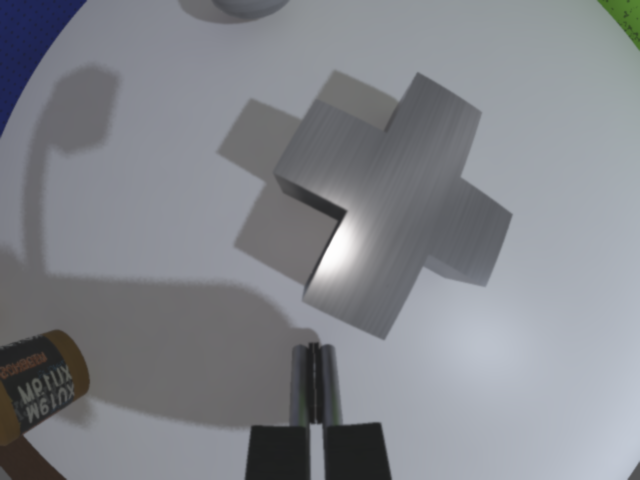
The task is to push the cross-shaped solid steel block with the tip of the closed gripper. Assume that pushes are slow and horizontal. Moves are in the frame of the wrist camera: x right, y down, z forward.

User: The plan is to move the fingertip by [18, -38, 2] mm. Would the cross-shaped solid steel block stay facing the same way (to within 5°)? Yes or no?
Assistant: Yes

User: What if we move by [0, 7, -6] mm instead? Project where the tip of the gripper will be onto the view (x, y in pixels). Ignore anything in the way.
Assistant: [312, 373]

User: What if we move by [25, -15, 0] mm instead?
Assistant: [375, 317]

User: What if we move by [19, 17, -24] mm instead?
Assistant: [365, 418]
